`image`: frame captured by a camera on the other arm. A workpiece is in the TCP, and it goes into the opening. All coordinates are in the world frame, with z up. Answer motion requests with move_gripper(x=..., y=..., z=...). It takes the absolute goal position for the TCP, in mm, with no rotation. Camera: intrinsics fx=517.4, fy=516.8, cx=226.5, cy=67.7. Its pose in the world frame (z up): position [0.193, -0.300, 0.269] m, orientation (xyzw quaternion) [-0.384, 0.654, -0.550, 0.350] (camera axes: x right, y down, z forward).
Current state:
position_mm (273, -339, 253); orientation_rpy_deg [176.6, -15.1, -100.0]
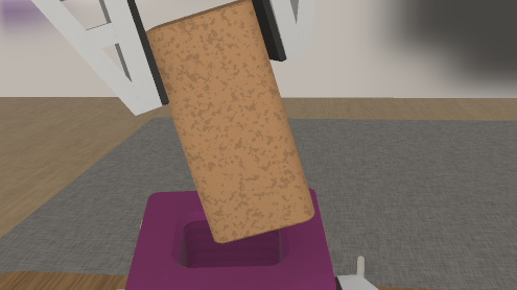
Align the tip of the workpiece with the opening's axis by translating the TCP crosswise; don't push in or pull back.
move_gripper(x=277, y=-334, z=253)
